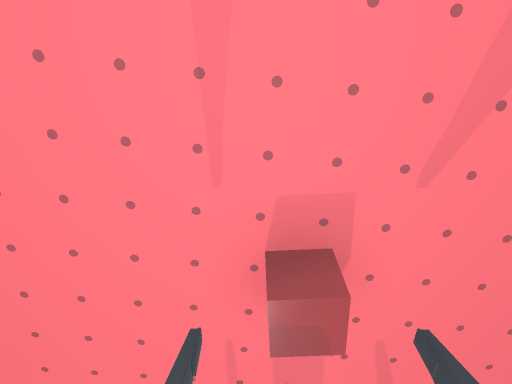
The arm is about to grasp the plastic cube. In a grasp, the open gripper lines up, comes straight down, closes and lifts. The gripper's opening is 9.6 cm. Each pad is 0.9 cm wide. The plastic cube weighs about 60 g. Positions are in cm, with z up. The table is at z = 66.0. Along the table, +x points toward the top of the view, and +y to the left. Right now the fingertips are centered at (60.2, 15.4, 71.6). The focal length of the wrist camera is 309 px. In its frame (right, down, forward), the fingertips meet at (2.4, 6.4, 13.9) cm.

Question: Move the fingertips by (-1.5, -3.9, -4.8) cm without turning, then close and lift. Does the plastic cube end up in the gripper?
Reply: No.
